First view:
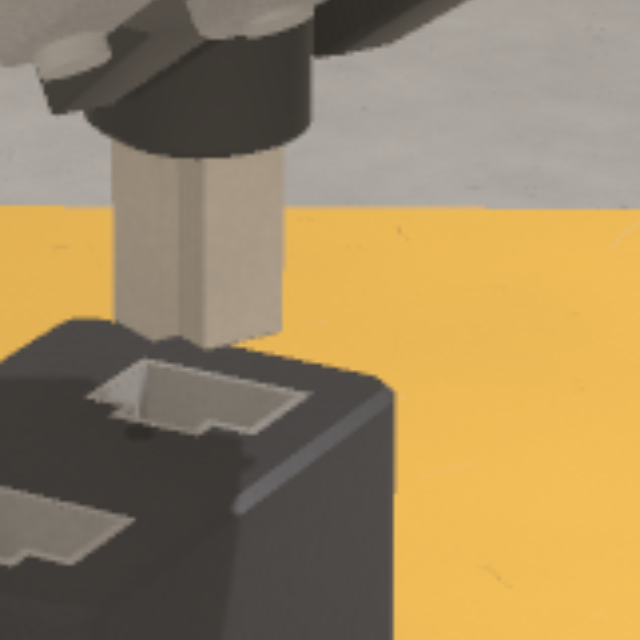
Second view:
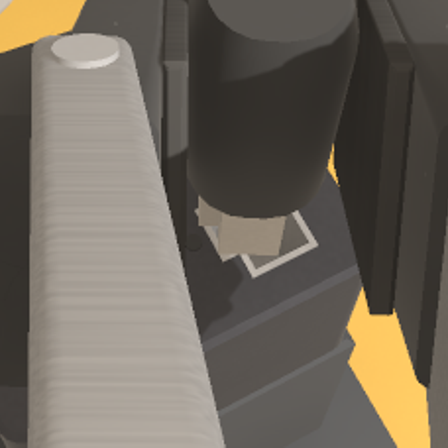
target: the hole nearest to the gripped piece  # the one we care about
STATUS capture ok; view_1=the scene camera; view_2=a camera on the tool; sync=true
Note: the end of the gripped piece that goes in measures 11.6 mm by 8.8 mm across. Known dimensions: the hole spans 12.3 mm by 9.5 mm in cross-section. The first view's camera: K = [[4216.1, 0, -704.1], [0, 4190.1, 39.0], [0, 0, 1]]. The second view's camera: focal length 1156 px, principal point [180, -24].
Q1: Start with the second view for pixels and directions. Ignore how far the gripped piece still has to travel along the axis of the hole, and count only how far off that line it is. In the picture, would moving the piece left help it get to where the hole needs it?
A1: No
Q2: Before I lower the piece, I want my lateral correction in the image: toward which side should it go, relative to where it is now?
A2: The right.
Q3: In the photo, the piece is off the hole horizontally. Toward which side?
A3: The left side
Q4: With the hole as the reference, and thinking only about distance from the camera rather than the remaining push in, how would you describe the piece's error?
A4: Closer to the camera than the target
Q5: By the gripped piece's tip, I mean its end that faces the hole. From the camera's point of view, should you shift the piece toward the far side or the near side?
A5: The far side
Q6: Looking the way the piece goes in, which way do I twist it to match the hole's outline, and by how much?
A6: Counterclockwise, 27°
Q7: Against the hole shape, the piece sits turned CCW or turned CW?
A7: CW
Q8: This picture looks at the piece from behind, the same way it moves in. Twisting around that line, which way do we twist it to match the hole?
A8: Counterclockwise.
